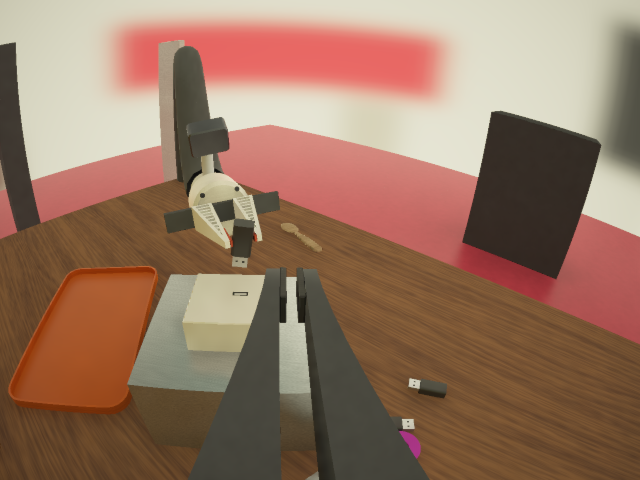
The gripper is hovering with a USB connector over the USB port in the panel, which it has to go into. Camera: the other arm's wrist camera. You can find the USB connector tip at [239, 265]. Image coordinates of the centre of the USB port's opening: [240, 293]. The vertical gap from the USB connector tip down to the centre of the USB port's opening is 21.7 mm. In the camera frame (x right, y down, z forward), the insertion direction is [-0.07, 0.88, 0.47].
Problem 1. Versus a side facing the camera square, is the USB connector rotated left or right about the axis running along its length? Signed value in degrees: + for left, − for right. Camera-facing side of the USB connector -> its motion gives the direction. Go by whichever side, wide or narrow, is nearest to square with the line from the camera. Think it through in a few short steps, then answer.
Across its bottom, its midline runs from [232, 264] to [246, 266]
Square to the camera, that would run from [232, 264] to [246, 266]
So it's rolled about 0°
=> 0
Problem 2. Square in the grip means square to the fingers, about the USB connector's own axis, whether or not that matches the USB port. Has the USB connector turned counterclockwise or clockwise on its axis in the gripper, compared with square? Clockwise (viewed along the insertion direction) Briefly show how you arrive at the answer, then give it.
Across its bottom, its midline runs from [232, 264] to [246, 266]
Square in the fingers, that would run from [232, 266] to [246, 264]
So it's rolled about 19° clockwise
=> Clockwise
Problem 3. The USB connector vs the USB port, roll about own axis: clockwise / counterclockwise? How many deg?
2 degrees counterclockwise
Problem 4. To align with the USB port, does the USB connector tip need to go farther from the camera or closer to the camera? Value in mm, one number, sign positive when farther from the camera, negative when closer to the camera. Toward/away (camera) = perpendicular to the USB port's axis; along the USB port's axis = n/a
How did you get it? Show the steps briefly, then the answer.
Bottom at [239, 265], USB port at [240, 293]
Gap along the axis ≈ 21.7 mm
Pushed straight in, it lands at [240, 287]
Its miss has a component of 6.3 px farther from the camera
Scale that way ≈ 0.72 px/mm
Offset = 6.3 / 0.72 = 8.8 mm
=> -8.8
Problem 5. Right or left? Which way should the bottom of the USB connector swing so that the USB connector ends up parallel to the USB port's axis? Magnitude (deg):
7 degrees right
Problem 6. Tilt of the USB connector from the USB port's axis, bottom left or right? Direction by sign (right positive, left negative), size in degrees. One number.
-7
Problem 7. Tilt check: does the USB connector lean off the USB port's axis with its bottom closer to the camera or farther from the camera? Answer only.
Farther
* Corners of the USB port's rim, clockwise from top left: [232, 291], [248, 292], [247, 295], [232, 295]
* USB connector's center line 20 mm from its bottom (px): [241, 245]
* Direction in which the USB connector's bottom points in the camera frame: [-0.21, 0.81, 0.55]
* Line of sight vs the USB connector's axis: 50 degrees
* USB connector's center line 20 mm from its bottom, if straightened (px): [238, 243]
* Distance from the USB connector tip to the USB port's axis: 8.7 mm
